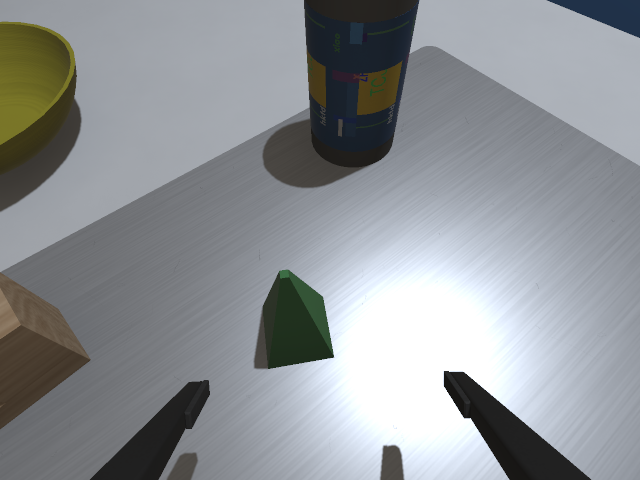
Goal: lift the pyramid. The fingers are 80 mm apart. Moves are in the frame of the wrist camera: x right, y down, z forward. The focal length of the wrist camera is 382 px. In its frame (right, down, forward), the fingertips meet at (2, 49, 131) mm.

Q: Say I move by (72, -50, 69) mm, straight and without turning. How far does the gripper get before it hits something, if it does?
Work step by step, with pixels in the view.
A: Path of the gripper's tip: (326, 382) to (461, 237)
Height above the table: 60 mm to 27 mm
After 46 mm, a finger hits the pyramid at (287, 306).
Answer: About 46 mm
